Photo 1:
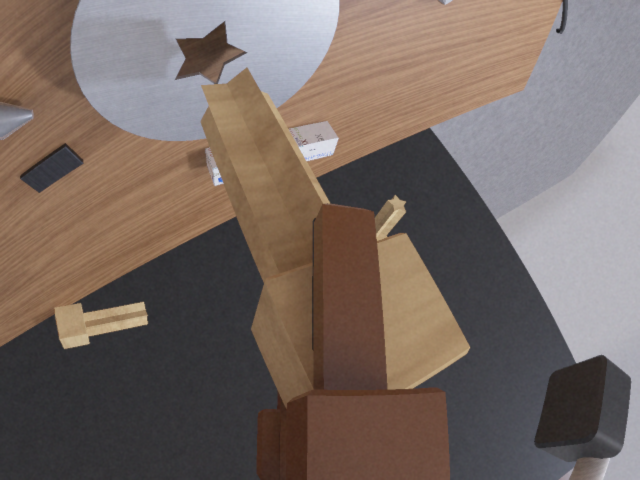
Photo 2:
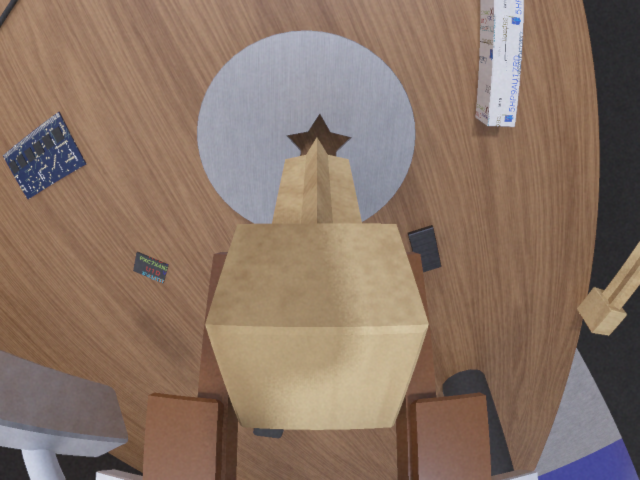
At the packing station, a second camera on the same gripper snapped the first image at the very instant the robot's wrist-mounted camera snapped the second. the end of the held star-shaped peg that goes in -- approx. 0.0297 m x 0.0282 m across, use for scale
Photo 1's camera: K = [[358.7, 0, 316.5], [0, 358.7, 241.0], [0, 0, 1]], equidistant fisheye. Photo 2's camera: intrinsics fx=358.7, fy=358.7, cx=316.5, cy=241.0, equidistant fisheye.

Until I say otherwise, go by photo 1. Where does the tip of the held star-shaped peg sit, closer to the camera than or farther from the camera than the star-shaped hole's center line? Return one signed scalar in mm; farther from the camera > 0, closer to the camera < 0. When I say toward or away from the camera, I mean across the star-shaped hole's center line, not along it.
-0.5

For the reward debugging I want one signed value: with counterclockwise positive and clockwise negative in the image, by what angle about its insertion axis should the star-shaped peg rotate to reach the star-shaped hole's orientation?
-2°

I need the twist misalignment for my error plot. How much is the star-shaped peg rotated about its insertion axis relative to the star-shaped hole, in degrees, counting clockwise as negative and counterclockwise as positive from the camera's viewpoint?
2°

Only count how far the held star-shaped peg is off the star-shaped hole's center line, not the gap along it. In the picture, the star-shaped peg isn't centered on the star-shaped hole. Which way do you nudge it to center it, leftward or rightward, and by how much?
Leftward, 1.4 mm

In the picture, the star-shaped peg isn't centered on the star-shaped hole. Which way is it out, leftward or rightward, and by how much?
Rightward, 1.4 mm
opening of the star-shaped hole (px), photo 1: (208, 56)
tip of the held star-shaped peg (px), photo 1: (231, 98)
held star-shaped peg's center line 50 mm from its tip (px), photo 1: (277, 196)
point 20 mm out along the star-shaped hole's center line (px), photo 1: (218, 79)
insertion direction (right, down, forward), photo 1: [-0.42, -0.83, 0.36]
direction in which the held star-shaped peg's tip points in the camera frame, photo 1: [-0.42, -0.83, 0.36]
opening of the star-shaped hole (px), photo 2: (318, 146)
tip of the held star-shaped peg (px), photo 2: (316, 168)
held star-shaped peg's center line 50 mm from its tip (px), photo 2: (316, 223)
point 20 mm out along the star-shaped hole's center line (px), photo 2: (318, 159)
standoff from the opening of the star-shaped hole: 35.1 mm
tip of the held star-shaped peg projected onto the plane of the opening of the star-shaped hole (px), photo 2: (316, 144)
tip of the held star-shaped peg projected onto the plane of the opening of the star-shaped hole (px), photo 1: (210, 54)
